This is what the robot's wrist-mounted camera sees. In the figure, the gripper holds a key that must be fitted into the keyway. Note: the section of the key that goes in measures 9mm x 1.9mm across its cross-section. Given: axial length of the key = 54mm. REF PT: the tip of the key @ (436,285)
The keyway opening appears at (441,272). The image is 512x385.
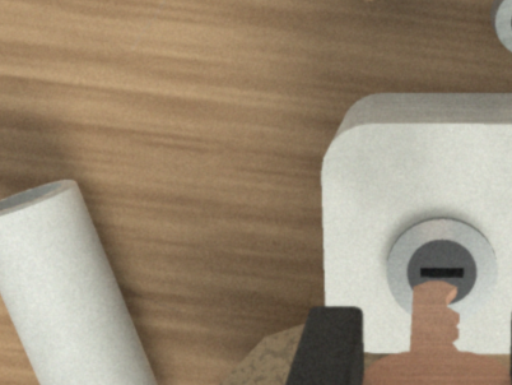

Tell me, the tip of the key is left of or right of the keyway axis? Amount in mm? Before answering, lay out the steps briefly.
Leading end at (436,285), keyway at (441,272)
Gap along the axis ≈ 13.2 mm
Pushed straight in, it lands at (436,261)
Its miss has a component of 5.5 px left
Scale that way ≈ 4.7 px/mm
Offset = 5.5 / 4.7 = 1.2 mm
Answer: left, 1.2 mm
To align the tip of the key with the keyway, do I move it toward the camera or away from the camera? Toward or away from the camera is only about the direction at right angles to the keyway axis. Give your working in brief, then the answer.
Leading end at (436,285), keyway at (441,272)
Gap along the axis ≈ 13.2 mm
Pushed straight in, it lands at (436,261)
Its miss has a component of 10.8 px toward the camera
Scale that way ≈ 4.42 px/mm
Offset = 10.8 / 4.42 = 2.4 mm
Answer: away
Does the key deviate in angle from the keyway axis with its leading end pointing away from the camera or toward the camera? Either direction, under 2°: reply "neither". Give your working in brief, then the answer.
Leading end at (436,285)
30 mm back along its center line: (436,354)
If it were straight, that would be at (436,354)
The difference has a component of 0.2 px away from the camera
At about 5.55 px/mm, that's 0.2 / 5.55 = 0.0 mm
Its tail end leans asin(0.0 / 30) = 0° that way
Answer: neither
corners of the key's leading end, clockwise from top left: (429,281), (443,281), (443,289), (429,289)
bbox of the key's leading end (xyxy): [429, 281, 443, 289]
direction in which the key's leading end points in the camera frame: [0.00, -0.24, 0.97]
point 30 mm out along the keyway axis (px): (442,333)
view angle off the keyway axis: 21°
